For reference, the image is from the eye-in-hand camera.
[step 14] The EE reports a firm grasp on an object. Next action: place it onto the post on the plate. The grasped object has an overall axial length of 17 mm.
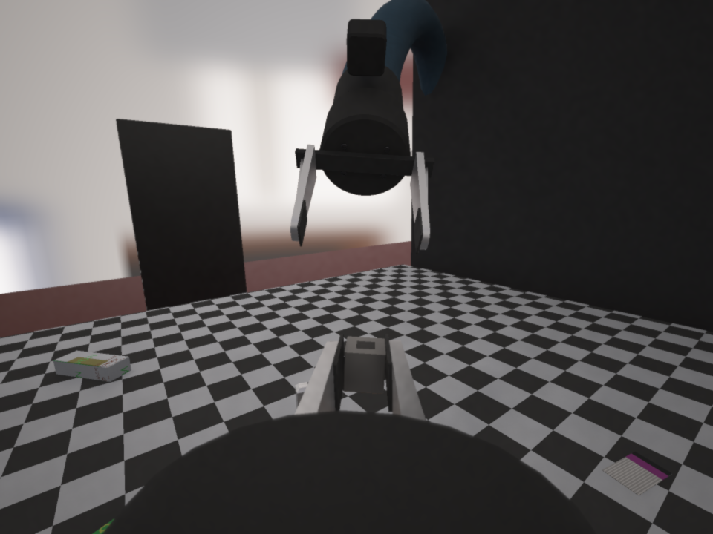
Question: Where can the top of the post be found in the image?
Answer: (303, 385)

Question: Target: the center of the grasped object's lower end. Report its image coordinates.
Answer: (363, 382)

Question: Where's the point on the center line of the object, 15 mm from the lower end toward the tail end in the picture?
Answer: (365, 348)

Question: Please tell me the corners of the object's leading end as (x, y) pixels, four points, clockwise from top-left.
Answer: (345, 371), (382, 374), (383, 394), (342, 391)

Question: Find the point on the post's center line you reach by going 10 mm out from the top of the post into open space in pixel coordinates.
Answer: (301, 363)

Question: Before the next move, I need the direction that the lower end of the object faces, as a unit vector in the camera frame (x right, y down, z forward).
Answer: [-0.06, 0.98, 0.17]

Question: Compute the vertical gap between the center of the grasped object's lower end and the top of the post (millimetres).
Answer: 0.9 mm

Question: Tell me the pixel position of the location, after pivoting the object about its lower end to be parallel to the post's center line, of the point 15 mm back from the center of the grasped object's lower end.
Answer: (362, 349)

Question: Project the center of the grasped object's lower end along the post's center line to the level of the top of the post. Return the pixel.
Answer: (363, 384)

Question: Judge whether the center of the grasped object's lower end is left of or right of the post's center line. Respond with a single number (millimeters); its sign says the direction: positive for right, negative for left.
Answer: 25.2

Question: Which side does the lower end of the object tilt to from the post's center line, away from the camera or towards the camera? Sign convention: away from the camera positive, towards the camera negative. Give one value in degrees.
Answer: -1

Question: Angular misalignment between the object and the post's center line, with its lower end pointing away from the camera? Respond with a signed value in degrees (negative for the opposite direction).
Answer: -1

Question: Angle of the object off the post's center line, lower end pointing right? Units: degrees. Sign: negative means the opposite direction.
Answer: -4

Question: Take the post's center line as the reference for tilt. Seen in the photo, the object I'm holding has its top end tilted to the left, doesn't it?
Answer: No

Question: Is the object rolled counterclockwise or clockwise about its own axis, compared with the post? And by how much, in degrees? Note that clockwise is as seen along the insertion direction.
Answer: clockwise, 21°

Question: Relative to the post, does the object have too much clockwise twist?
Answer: Yes.

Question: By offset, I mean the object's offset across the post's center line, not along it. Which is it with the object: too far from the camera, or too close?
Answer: Too close to the camera, 3.1 mm.

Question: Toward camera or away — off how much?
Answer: 3.1 mm toward the camera.
